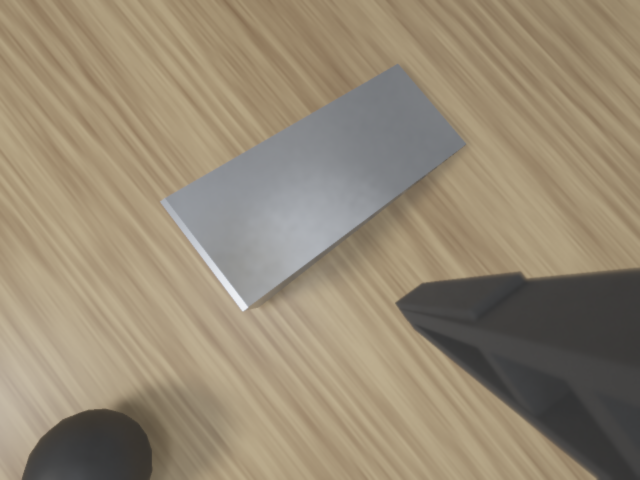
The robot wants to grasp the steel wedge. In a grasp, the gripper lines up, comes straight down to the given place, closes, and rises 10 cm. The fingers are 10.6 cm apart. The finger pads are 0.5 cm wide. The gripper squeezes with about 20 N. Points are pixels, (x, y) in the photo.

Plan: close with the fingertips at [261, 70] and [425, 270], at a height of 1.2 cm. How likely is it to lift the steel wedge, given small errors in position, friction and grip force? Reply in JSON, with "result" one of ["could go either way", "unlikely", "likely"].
{"result": "could go either way"}
